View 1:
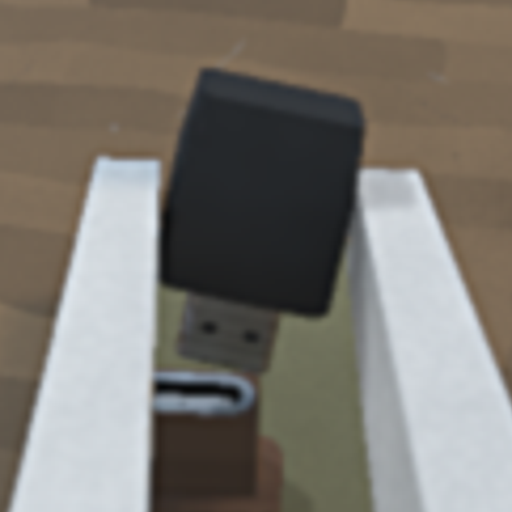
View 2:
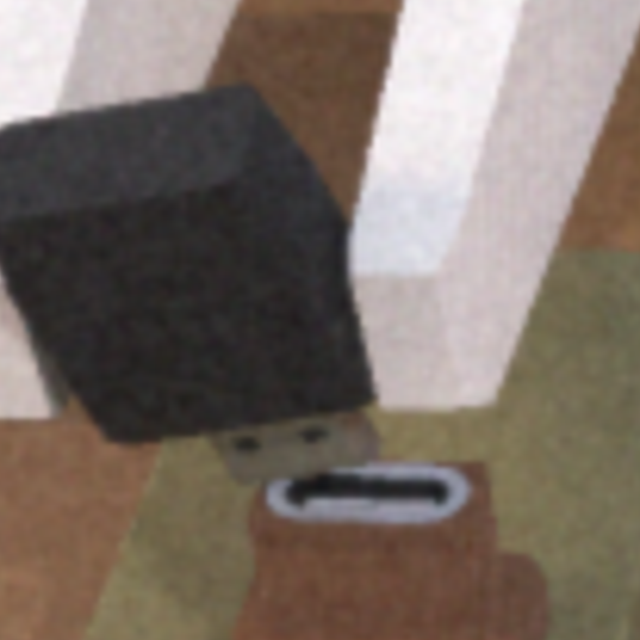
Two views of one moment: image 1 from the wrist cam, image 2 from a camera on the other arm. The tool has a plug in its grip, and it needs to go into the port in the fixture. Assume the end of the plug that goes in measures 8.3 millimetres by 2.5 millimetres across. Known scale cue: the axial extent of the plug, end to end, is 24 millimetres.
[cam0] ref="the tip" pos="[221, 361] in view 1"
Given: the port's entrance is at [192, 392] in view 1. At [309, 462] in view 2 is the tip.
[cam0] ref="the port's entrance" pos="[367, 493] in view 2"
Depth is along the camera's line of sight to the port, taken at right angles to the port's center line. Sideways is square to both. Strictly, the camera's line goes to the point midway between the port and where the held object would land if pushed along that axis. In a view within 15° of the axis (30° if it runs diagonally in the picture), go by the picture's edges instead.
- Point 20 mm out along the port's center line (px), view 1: [191, 187]
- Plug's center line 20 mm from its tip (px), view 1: [271, 141]
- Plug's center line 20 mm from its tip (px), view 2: [148, 208]
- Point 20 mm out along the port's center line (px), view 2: [309, 191]
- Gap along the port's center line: 0.003 m
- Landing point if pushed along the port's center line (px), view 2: [317, 501]
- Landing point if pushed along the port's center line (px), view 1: [221, 387]

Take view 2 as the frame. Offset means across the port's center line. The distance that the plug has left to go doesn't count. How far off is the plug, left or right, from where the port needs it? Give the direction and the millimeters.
3 mm left

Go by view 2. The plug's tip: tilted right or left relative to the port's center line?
Right

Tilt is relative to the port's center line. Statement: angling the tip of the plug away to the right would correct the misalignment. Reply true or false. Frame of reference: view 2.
false

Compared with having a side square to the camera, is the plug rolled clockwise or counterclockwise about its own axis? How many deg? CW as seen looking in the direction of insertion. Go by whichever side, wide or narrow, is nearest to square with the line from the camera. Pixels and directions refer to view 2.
Clockwise, 30°

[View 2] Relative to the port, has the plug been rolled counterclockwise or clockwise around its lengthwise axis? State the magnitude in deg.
Counterclockwise, 3°

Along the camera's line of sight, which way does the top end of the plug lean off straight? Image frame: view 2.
Toward the camera

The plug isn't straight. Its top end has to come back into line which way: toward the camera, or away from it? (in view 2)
away
